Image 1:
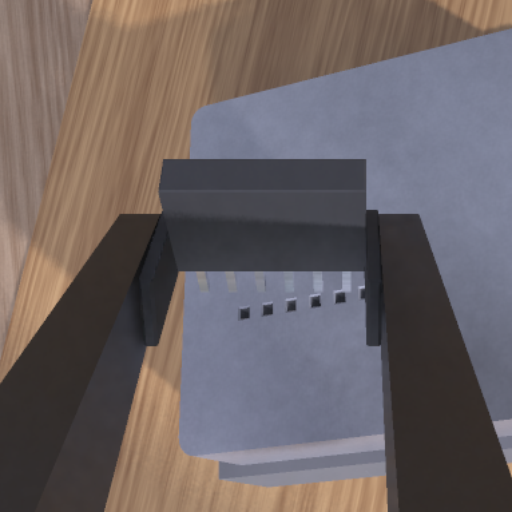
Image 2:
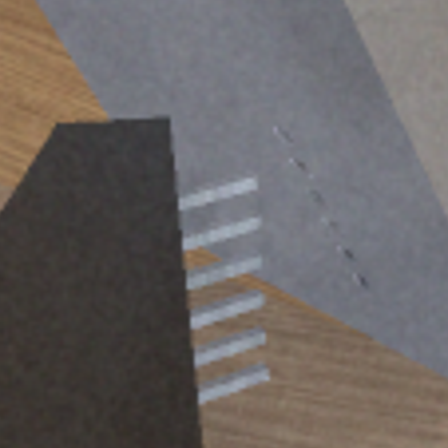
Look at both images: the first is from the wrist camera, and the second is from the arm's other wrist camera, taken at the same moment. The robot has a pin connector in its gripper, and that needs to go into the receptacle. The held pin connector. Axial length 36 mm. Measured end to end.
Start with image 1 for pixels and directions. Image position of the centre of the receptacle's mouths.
[302, 303]
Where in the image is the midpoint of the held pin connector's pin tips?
[275, 288]
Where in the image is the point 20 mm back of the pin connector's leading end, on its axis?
[269, 229]
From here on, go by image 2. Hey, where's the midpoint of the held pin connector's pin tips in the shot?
[259, 277]
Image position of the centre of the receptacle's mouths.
[324, 212]
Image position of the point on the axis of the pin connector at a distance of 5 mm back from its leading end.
[220, 290]
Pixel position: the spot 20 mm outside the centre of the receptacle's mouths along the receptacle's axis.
[209, 332]
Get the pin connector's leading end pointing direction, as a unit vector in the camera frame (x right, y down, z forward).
[0.89, -0.20, 0.41]
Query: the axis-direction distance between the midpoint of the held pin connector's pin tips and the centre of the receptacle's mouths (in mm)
11.4
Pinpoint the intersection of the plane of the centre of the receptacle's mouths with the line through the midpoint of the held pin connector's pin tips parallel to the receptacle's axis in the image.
[323, 211]
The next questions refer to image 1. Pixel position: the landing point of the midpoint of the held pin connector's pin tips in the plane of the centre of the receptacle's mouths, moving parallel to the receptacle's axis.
[303, 302]
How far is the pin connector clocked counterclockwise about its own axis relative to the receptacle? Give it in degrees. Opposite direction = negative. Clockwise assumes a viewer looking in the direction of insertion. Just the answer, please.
0.0
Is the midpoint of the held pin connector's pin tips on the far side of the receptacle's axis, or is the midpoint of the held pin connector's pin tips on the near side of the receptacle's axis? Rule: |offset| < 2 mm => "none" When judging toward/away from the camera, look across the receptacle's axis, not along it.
none
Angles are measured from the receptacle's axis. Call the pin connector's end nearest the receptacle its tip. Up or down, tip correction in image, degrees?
Up 23.3°
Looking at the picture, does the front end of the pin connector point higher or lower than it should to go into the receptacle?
lower
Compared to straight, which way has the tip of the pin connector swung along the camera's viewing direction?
Away from the camera
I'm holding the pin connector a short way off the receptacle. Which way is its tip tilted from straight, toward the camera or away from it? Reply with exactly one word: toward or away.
away
